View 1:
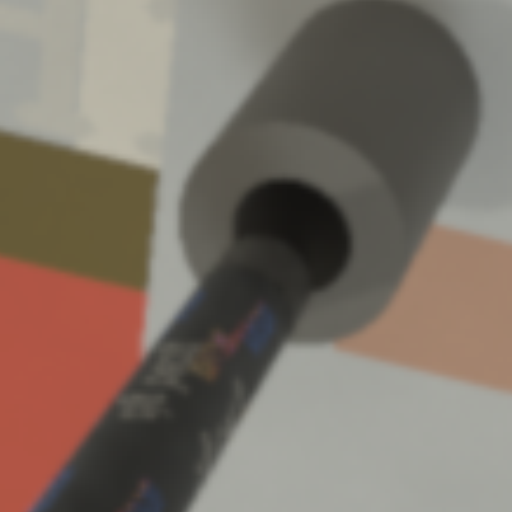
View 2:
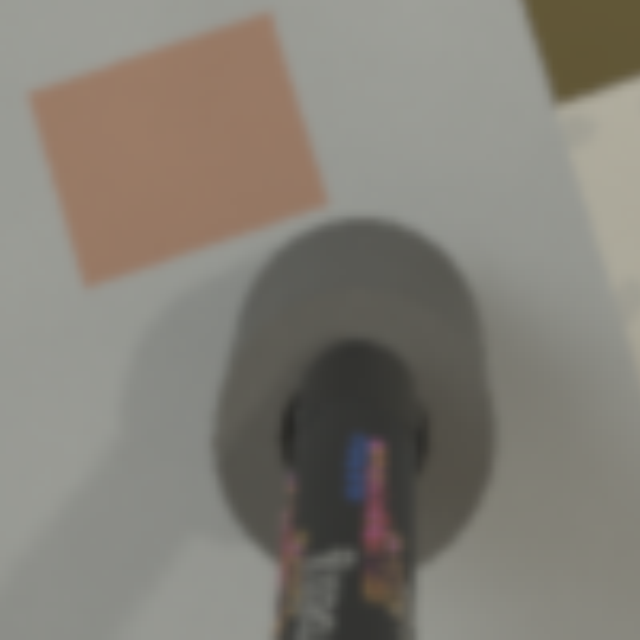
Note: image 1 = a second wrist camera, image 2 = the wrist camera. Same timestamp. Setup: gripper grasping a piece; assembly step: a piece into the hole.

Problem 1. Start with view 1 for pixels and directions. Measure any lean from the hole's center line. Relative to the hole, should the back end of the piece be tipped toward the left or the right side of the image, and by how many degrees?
Toward the left side, 6 degrees
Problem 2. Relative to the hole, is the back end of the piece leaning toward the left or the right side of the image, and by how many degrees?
Toward the right side, 6 degrees
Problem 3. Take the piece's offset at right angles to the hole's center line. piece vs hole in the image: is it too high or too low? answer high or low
low
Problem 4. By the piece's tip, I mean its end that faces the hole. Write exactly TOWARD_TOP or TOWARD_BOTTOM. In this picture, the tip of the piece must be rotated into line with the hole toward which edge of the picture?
TOWARD_TOP
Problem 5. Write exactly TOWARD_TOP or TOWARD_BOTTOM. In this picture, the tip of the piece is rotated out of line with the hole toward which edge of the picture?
TOWARD_BOTTOM
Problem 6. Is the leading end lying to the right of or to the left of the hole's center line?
left
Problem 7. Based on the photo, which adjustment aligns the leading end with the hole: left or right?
right
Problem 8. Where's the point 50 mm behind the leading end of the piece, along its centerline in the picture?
x=162, y=436
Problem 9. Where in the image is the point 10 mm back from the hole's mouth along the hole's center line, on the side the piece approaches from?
x=266, y=276
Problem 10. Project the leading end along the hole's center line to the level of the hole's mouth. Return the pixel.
x=272, y=267
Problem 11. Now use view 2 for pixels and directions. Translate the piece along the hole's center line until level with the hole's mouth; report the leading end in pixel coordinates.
x=358, y=385
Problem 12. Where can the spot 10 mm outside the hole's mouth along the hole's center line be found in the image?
x=353, y=463
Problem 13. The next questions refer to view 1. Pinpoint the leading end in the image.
x=263, y=282
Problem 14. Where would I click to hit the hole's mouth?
x=292, y=236
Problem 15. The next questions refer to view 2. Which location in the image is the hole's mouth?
x=354, y=436
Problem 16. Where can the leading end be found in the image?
x=358, y=394
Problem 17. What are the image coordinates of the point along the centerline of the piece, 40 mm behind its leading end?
x=344, y=622
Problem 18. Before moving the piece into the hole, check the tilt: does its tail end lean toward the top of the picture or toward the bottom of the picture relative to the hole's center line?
down
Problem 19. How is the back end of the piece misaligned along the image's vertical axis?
Tilted down
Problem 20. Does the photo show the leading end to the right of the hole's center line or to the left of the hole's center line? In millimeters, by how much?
right, 0.3 mm
